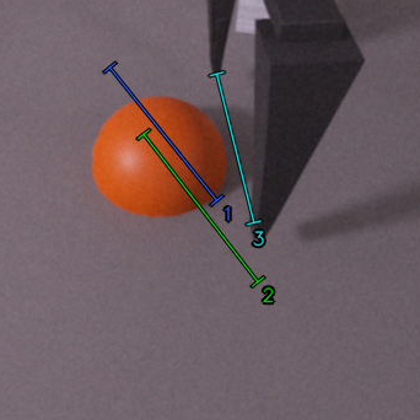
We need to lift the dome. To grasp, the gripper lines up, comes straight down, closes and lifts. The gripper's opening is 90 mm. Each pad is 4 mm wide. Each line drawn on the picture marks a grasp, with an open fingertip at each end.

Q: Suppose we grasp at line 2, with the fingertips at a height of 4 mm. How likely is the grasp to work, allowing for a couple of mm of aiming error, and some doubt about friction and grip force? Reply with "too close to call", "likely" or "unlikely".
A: unlikely
